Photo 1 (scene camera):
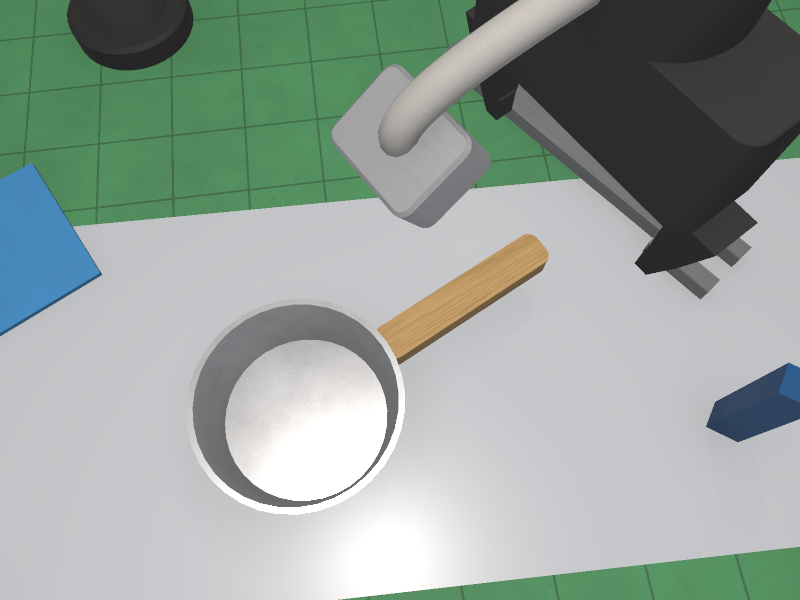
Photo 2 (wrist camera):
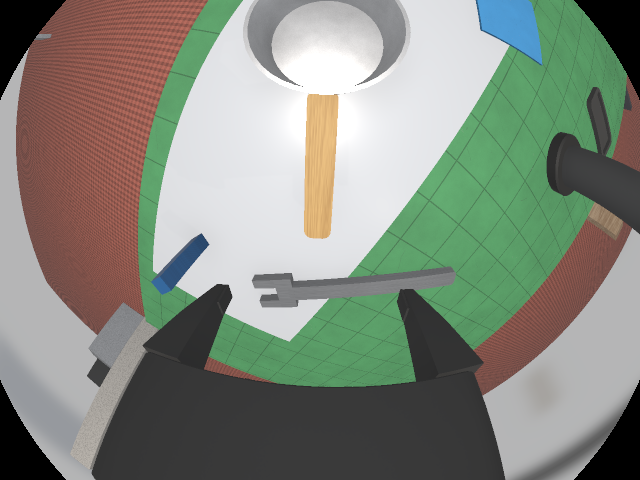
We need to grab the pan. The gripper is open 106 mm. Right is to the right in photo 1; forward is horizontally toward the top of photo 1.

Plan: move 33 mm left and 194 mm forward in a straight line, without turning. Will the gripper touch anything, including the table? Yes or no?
No
